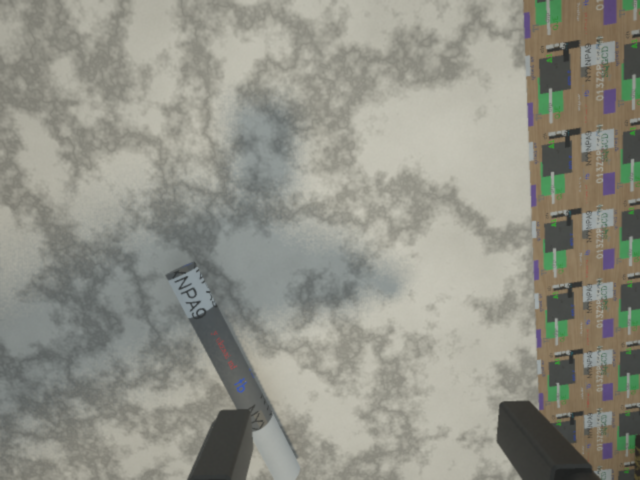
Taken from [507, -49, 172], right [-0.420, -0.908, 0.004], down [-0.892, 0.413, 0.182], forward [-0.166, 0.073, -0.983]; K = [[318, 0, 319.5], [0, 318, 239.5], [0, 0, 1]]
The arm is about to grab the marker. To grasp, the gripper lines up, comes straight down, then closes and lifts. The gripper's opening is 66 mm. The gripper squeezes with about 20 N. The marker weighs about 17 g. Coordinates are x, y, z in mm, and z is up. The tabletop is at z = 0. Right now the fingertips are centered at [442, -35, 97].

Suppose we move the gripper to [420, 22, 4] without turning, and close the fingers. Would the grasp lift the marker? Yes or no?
Yes
